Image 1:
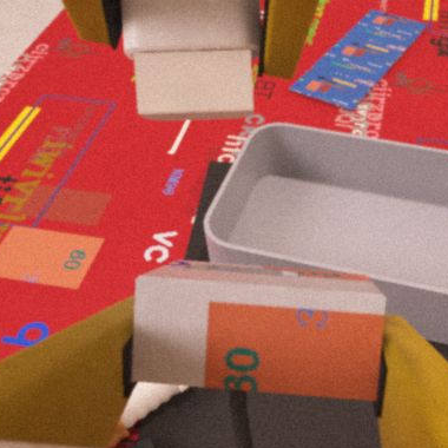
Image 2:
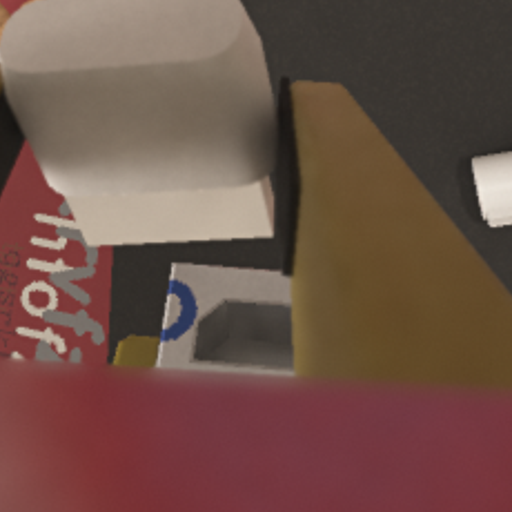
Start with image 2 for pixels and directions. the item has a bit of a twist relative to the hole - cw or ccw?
ccw
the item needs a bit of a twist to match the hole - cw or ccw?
cw
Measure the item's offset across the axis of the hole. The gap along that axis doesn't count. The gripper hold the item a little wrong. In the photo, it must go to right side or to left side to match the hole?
Right side
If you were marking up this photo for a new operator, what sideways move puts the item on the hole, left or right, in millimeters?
Right, 10.8 mm
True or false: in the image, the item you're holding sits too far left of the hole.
True
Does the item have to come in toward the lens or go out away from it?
in
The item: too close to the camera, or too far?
Too far
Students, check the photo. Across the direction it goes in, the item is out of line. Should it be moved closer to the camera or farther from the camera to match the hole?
Closer
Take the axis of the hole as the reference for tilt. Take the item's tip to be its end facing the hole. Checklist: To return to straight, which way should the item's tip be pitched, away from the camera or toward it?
The tip should be pitched 2° away from the camera.
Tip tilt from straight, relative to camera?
2° toward the camera.
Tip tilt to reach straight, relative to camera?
2° away from the camera.
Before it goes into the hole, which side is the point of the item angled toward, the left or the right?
It's angled toward the right.
